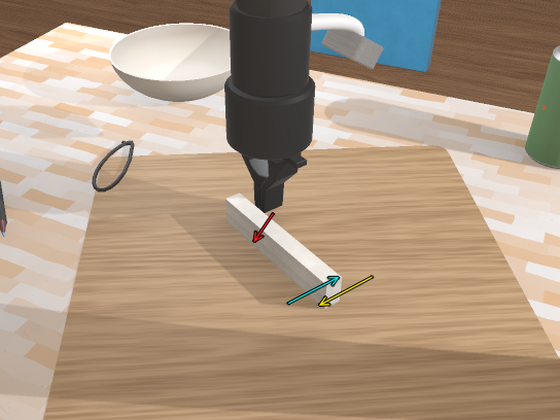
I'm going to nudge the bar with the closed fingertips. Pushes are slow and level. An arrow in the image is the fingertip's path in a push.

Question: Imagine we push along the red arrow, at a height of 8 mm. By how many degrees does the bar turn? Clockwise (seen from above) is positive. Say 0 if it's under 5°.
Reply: -21
